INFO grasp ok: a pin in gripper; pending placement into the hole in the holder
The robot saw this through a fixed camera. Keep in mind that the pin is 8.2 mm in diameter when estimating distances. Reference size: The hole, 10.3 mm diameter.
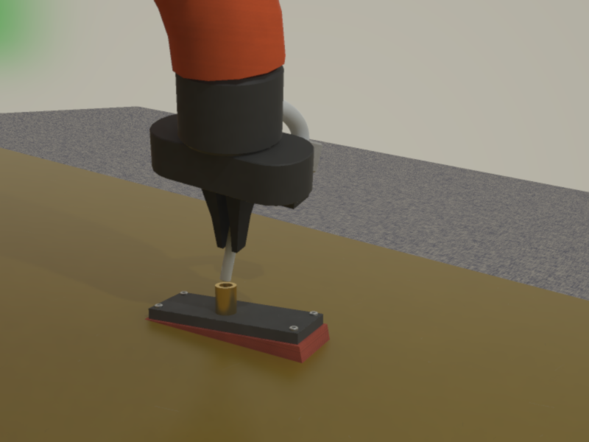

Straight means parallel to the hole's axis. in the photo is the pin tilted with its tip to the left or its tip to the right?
left
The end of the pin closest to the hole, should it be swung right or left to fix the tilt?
It should be swung right.
